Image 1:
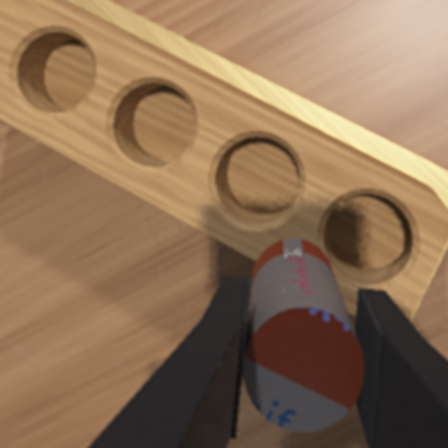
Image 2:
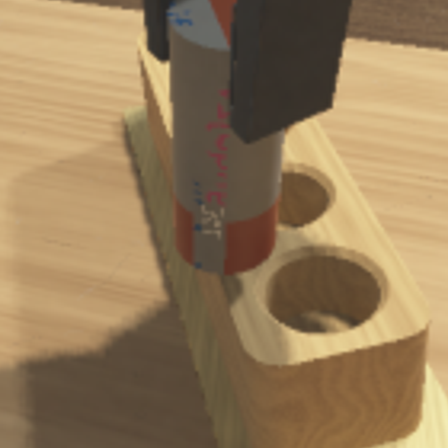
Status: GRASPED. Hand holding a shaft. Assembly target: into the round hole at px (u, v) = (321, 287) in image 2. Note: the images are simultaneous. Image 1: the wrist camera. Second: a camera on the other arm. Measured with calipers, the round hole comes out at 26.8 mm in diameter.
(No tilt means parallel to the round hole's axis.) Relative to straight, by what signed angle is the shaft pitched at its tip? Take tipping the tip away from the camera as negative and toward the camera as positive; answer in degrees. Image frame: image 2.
-7°
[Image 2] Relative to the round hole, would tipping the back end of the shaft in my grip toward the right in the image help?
No
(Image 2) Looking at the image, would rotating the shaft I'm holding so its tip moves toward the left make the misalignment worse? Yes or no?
Yes
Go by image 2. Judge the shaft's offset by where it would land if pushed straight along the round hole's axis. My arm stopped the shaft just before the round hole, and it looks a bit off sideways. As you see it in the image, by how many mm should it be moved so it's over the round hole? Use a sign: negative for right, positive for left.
-21.4 mm
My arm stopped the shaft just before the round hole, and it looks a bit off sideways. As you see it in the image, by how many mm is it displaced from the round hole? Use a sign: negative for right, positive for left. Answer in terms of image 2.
+21.4 mm
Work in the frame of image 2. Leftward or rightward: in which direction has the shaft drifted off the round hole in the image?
Leftward
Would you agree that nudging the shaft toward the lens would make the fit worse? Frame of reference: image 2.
No
